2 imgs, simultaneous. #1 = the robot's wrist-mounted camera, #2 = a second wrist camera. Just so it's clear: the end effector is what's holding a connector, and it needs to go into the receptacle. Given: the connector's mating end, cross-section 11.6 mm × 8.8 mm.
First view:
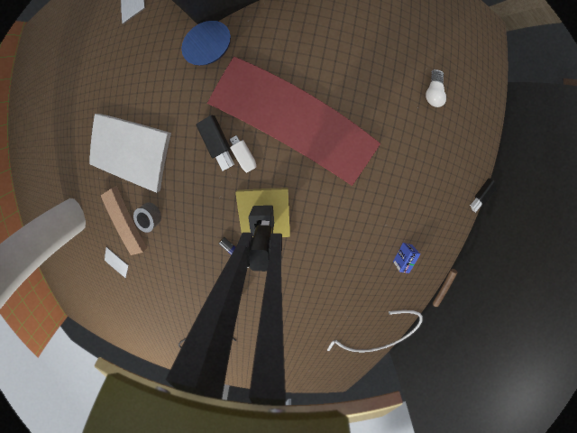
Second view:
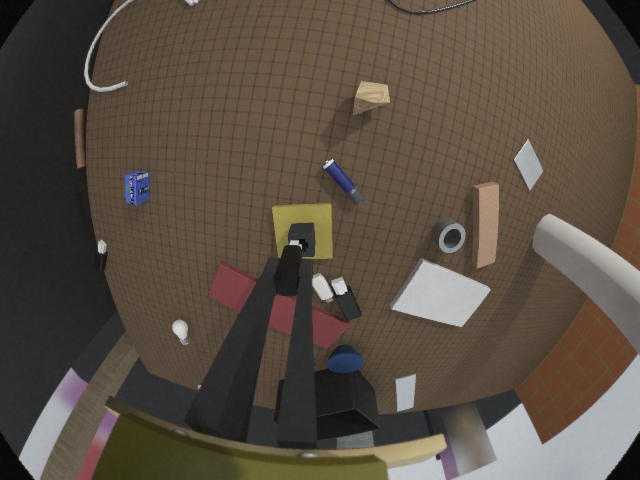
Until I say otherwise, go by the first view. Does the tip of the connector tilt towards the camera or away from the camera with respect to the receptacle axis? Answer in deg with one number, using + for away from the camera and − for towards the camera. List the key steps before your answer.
Tip at (266, 226)
50 mm back along its center line: (259, 259)
If it were straight, that would be at (259, 259)
The difference has a component of 0.0 px away from the camera
At about 1.15 px/mm, that's 0.0 / 1.15 = 0.0 mm
Its rear end leans asin(0.0 / 50) = 0° that way
=> 0

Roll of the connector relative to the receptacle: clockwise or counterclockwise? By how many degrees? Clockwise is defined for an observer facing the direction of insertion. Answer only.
clockwise, 4°

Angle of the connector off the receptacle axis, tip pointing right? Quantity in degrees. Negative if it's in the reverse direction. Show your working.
Tip at (266, 226)
50 mm back along its center line: (259, 259)
If it were straight, that would be at (259, 259)
The difference has a component of 0.0 px right
At about 1.45 px/mm, that's 0.0 / 1.45 = 0.0 mm
Its rear end leans asin(0.0 / 50) = 0° that way
=> 0

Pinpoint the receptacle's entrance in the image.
(260, 226)

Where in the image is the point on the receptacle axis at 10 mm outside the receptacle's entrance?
(259, 231)

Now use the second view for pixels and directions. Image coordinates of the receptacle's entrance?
(301, 245)

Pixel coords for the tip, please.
(294, 247)

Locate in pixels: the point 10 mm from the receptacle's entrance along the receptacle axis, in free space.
(300, 251)

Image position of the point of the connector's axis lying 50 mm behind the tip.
(287, 282)

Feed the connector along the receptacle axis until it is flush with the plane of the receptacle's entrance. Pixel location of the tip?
(295, 246)

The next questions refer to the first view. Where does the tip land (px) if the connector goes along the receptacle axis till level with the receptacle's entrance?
(266, 225)
